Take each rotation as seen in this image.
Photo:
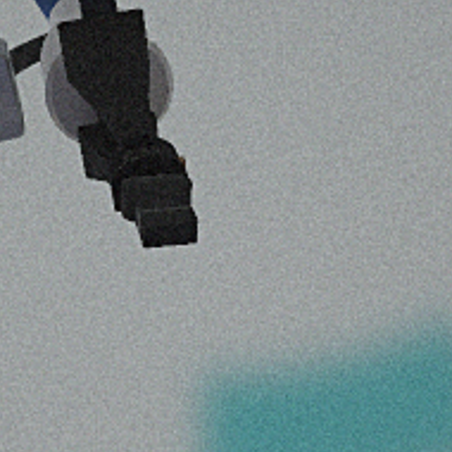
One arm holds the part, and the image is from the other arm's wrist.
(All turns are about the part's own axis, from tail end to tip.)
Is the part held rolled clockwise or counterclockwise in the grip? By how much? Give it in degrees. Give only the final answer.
clockwise, 7°

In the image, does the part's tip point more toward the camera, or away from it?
toward
